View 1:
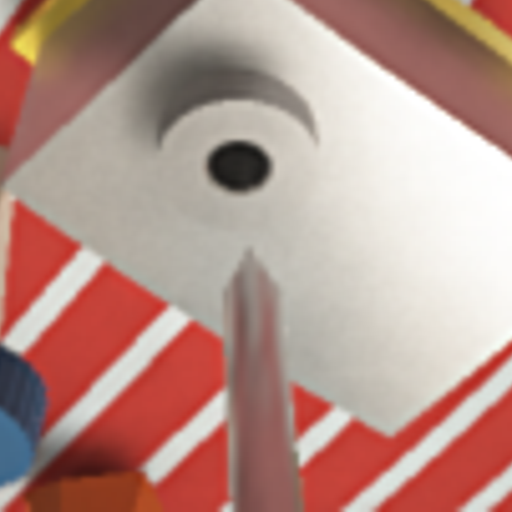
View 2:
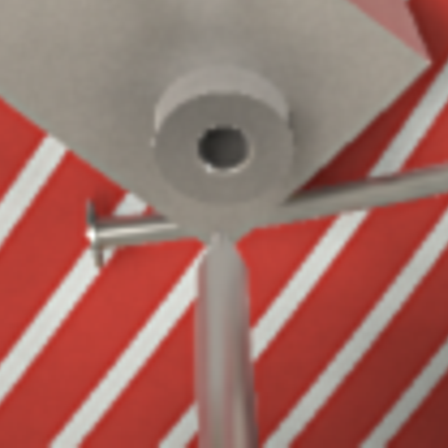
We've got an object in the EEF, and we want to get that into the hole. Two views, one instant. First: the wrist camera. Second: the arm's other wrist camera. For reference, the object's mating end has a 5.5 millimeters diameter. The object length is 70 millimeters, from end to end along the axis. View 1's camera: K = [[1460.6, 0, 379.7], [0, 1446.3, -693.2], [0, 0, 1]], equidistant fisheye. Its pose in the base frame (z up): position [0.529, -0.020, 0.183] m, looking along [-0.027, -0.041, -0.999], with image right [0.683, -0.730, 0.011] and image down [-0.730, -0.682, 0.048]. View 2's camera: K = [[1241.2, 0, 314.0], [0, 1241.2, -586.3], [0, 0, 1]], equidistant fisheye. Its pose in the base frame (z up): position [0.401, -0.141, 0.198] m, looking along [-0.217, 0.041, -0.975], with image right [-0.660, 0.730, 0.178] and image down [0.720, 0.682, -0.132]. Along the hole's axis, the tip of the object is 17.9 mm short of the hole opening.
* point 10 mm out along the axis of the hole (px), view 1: (239, 215)
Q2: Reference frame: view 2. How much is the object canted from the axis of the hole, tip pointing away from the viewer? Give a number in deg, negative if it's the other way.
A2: -1
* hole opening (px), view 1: (238, 168)
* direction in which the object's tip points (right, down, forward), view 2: [-0.08, 0.03, 1.00]
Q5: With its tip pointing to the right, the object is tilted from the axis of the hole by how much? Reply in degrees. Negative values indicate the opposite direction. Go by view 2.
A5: +1
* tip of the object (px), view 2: (220, 230)
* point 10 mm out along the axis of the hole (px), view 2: (226, 190)
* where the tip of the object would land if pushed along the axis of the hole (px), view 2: (216, 154)
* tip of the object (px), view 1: (249, 251)
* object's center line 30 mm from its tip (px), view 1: (261, 440)
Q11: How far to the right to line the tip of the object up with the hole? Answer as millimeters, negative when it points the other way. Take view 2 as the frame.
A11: +1
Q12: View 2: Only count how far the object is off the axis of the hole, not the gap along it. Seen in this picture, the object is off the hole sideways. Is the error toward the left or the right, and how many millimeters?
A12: Toward the left, 1 mm
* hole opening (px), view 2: (224, 150)
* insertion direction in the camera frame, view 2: [-0.10, 0.04, 0.99]
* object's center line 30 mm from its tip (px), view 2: (226, 397)
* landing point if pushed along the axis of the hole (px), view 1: (247, 162)
